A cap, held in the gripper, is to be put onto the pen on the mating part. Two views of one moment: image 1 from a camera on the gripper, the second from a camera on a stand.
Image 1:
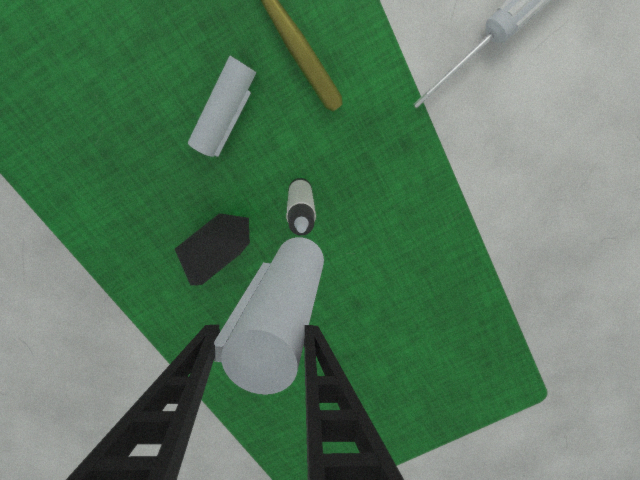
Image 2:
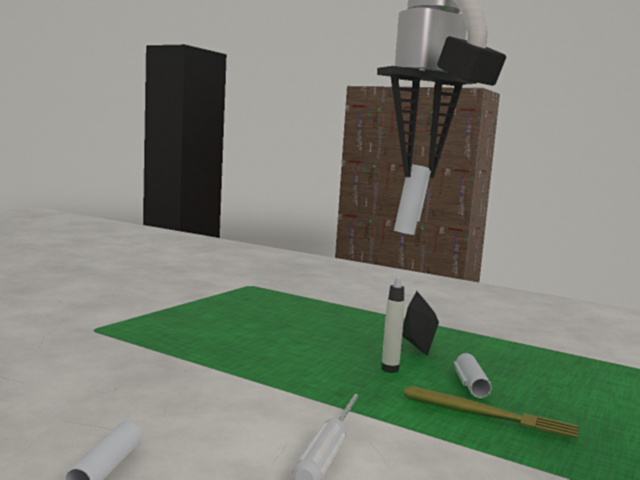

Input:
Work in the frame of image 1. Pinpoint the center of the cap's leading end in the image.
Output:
[300, 259]
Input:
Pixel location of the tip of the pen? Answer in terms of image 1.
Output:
[301, 228]
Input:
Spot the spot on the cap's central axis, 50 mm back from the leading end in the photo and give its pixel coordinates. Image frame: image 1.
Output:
[266, 343]
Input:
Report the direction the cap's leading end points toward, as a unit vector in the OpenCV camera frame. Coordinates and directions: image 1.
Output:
[0.12, -0.34, 0.93]
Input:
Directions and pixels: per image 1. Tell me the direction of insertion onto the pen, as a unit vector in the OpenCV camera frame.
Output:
[-0.05, -0.34, 0.94]
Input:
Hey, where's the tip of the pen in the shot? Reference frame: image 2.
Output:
[398, 277]
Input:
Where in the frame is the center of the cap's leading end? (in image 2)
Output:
[404, 232]
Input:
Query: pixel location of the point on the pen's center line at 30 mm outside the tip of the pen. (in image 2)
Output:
[401, 243]
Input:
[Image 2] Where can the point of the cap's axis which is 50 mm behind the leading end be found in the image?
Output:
[417, 174]
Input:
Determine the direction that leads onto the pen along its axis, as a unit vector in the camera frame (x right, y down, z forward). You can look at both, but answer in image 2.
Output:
[-0.06, 0.98, 0.17]
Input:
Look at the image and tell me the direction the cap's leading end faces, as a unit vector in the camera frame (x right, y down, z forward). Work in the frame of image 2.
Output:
[-0.21, 0.98, 0.08]
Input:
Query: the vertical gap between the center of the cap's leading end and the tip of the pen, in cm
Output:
3.94 cm
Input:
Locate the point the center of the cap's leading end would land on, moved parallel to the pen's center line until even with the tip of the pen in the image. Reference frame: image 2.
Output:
[400, 278]
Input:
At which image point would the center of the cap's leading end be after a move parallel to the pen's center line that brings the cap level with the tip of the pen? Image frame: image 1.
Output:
[299, 225]
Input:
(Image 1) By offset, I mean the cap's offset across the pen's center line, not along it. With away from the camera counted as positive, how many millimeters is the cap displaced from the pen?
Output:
-1.8 mm
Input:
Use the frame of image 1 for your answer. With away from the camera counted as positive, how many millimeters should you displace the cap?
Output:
1.8 mm
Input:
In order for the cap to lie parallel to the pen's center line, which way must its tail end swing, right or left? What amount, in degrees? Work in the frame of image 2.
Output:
left, 7.5 degrees
